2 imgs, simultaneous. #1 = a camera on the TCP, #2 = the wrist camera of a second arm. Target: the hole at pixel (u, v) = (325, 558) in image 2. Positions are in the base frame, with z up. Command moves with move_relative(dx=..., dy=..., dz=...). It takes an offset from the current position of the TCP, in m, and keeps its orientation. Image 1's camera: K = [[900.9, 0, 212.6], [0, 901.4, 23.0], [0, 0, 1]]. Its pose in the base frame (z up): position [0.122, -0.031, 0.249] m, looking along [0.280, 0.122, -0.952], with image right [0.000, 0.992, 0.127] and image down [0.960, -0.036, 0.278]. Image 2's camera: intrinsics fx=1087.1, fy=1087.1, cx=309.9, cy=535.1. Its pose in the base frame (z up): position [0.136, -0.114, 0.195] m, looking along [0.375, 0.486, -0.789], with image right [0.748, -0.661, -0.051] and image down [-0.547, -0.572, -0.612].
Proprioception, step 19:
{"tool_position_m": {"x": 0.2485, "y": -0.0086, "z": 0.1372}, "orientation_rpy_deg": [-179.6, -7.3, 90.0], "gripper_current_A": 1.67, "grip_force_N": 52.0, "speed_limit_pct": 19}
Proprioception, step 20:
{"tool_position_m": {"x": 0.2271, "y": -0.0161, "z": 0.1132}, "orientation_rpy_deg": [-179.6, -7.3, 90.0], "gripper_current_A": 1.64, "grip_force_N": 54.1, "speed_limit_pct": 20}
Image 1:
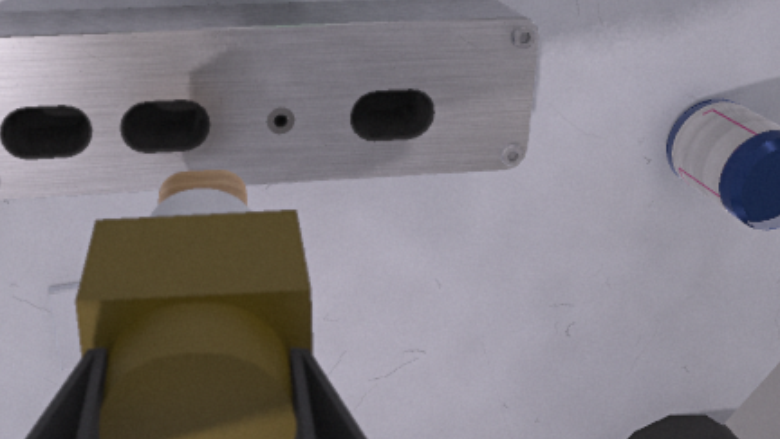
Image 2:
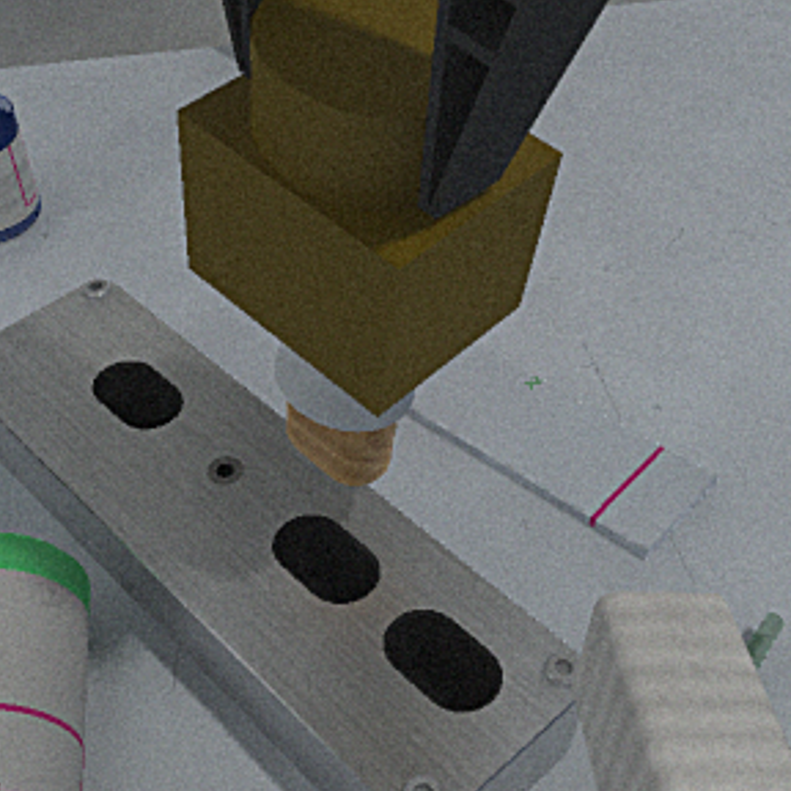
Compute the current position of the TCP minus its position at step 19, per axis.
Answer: {"x": -0.0214, "y": -0.0075, "z": -0.0240}

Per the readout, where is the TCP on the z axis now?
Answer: 0.1132 m
